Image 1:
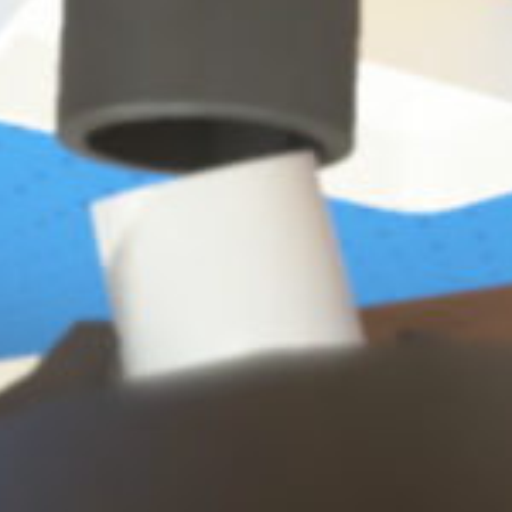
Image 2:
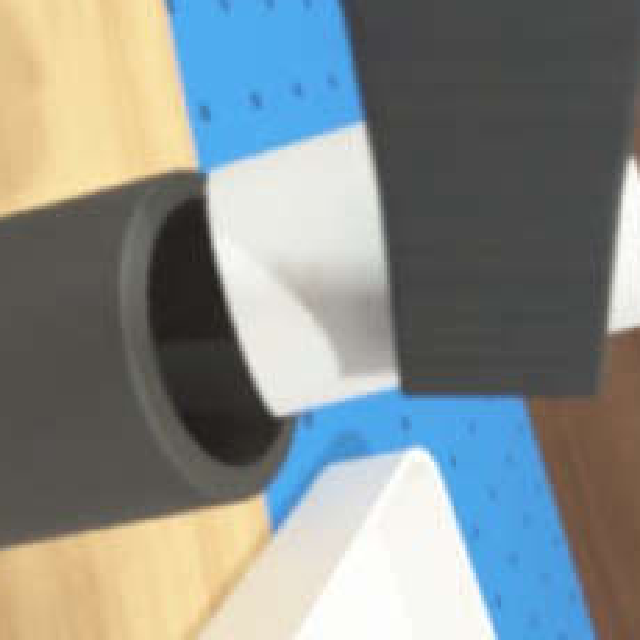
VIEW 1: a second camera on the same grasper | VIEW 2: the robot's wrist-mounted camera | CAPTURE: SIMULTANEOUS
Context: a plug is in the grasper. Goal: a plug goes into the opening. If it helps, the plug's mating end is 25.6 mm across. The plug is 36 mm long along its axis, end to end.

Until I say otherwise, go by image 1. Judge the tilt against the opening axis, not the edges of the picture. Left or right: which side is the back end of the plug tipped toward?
Right
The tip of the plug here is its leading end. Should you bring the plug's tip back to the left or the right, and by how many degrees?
The right, 15.8°
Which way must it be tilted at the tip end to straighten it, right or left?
right
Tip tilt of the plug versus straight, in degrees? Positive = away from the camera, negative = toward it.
-9.2°
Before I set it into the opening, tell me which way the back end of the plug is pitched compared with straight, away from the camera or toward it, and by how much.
Away from the camera by 9.2°
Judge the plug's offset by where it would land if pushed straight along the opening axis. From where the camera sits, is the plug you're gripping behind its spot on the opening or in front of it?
In front
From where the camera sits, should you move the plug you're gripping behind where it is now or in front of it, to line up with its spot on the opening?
Behind
